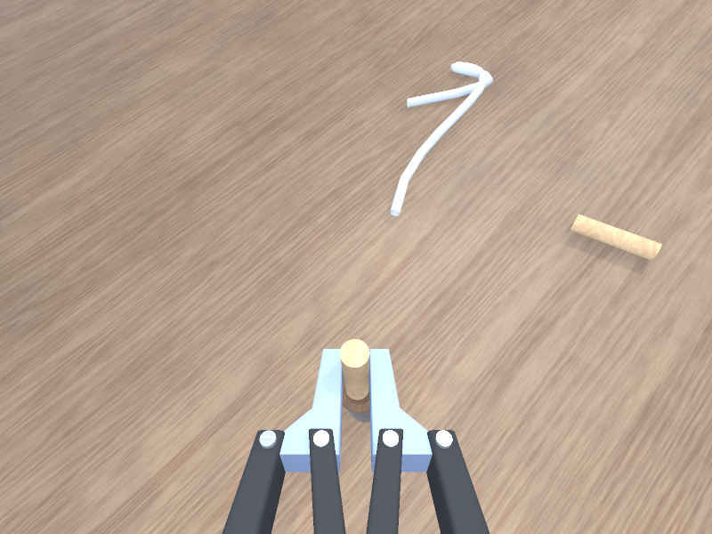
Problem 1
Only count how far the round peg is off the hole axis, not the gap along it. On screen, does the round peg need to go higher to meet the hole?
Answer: Yes

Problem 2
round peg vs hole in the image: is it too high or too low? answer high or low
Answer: low

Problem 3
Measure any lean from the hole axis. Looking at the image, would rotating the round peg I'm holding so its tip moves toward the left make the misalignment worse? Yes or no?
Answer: Yes

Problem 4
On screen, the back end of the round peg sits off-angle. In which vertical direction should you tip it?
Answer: Down
